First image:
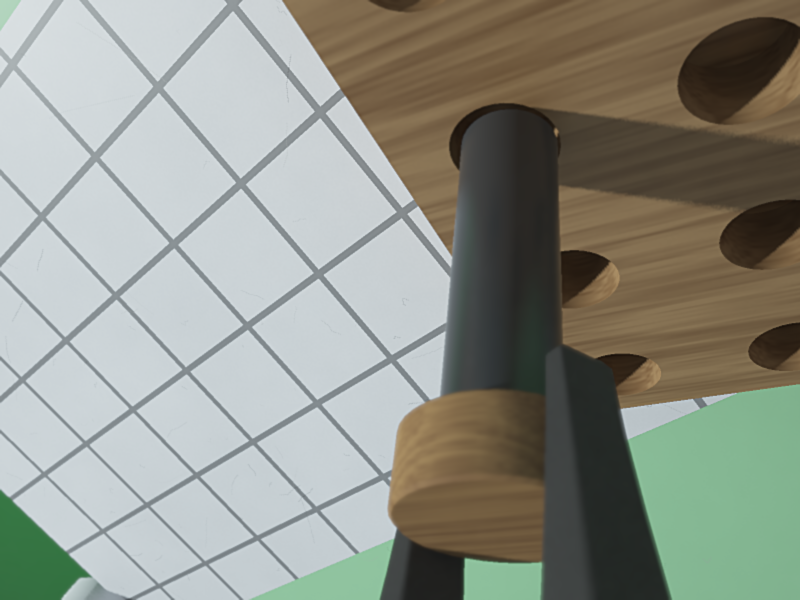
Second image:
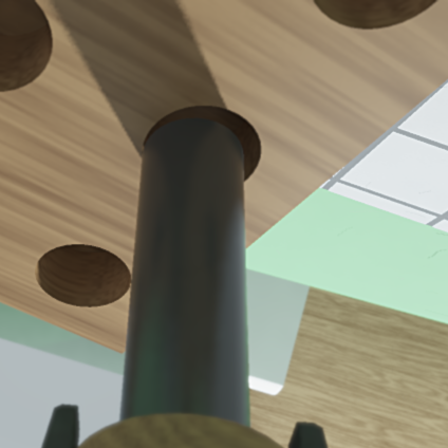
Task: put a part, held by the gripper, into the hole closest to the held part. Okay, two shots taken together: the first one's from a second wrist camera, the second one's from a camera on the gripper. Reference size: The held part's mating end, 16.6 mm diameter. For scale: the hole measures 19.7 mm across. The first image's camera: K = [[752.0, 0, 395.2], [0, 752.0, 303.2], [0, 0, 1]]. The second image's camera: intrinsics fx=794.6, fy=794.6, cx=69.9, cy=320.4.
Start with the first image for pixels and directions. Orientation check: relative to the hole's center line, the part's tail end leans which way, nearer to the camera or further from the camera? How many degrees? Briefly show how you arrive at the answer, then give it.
If it were straight, the part would be seen about 41° from end-on
It's seen about 41° from end-on
Its tail end leans 41 - 41 = 0°
=> 0°
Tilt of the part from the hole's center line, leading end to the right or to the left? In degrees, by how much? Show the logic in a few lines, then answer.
Leading end at [509, 147]
50 mm back along its center line: [501, 394]
If it were straight, that would be at [501, 395]
The difference has a component of 0.1 px to the right
At about 7.46 px/mm, that's 0.1 / 7.46 = 0.0 mm
Its tail end leans asin(0.0 / 50) = 0° that way
=> 0°
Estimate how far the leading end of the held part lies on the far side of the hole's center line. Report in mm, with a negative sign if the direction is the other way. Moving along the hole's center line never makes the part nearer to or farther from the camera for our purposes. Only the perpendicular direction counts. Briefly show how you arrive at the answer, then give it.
The first image: leading end at [509, 147], hole at [504, 148]
The second image: leading end at [192, 158], hole at [201, 153]
Let g be the gap along the axis, d the offset away from the first image's camera, and s the offset to the right in the first image
s ≈ 0.9 mm
In the first image it looks 0.0 mm out along the axis: 0.66 g + 0.76 d = 0.0
In the second image it looks 0.7 mm out along the axis: 0.65 g - 0.4 d - 0.64 s = 0.7
Solving: g = 1.3 mm, d = -1.1 mm
=> -1.1
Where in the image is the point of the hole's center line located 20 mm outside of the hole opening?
[501, 230]
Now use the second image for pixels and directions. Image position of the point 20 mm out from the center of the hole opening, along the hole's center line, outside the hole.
[199, 241]
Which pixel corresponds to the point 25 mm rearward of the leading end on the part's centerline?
[188, 272]
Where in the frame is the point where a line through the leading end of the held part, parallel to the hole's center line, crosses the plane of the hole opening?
[192, 153]
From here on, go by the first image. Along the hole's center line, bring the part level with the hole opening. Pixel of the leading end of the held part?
[509, 143]
